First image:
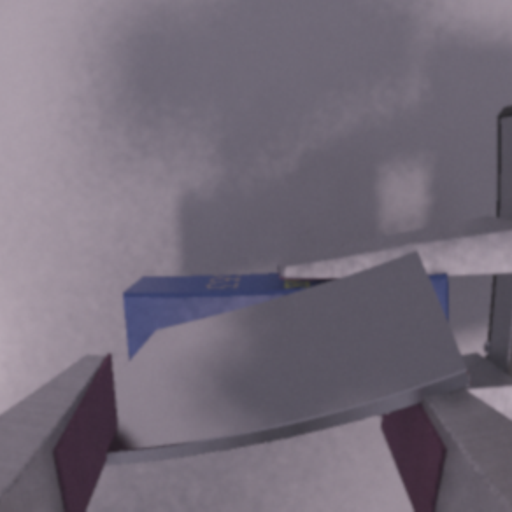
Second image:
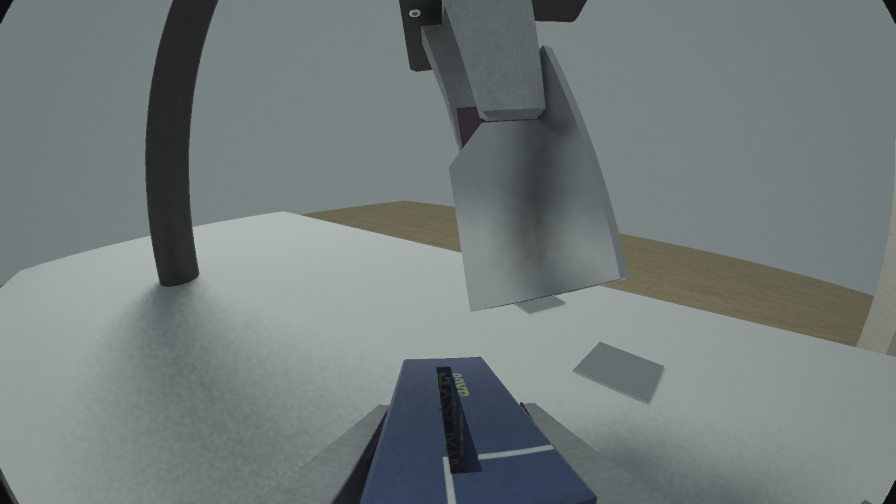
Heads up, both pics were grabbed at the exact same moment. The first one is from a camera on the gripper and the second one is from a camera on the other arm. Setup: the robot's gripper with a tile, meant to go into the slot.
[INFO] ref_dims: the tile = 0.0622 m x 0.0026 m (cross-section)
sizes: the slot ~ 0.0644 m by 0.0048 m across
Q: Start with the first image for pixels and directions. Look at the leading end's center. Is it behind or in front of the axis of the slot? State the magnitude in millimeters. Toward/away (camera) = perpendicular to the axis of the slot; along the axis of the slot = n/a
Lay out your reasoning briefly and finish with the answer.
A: The first image: leading end at [283, 301], slot at [294, 346]
The second image: leading end at [525, 301], slot at [450, 399]
Let g be the gap along the axis, d the offset away from the first image's camera, and s the offset to the right in the first image
s ≈ -2.5 mm
In the first image it looks -10.2 mm out along the axis: 0.34 g + 0.94 d + 0.02 s = -10.2
In the second image it looks 22.9 mm out along the axis: 0.93 g - 0.01 d - 0.36 s = 22.9
Solving: g = 23.4 mm, d = -19.3 mm
=> 19.3 mm in front
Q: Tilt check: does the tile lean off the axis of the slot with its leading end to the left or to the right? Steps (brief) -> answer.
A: Leading end at [283, 301]
50 mm back along its center line: [239, 427]
If it were straight, that would be at [280, 396]
The difference has a component of 42.1 px to the left
At about 7.47 px/mm, that's 42.1 / 7.47 = 5.6 mm
Its back end leans asin(5.6 / 50) = 6° that way, so its leading end points to the right
=> Right
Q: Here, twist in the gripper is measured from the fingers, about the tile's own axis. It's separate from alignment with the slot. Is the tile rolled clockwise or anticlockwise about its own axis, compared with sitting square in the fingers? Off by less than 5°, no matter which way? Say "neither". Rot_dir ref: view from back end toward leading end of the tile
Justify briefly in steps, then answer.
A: Across its leading end, its midline runs from [159, 334] to [418, 255]
Square in the fingers, that would run from [149, 291] to [424, 302]
So it's rolled about 21° anticlockwise
=> Anticlockwise
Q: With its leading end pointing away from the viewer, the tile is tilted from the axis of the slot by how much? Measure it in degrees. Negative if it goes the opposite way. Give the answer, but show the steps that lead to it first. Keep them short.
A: Leading end at [283, 301]
50 mm back along its center line: [239, 427]
If it were straight, that would be at [280, 396]
The difference has a component of 33.5 px away from the viewer
At about 6.22 px/mm, that's 33.5 / 6.22 = 5.4 mm
Its back end leans asin(5.4 / 50) = 6° that way, so its leading end points toward the viewer
=> -6
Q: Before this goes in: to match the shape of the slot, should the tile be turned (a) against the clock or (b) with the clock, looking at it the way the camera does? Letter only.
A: b
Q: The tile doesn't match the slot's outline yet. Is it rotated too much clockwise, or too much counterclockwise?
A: It's rotated too much counterclockwise.
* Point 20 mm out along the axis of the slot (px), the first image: [295, 374]
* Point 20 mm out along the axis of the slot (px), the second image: [448, 319]
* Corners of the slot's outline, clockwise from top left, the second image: [436, 366], [450, 366], [482, 470], [450, 473]
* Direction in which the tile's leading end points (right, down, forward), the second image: [0.13, 0.97, -0.21]
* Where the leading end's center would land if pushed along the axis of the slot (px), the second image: [525, 390]
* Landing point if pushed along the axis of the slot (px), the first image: [283, 278]
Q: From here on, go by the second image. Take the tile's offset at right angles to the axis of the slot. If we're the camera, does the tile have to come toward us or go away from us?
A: toward us
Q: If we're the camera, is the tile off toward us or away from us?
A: away from us
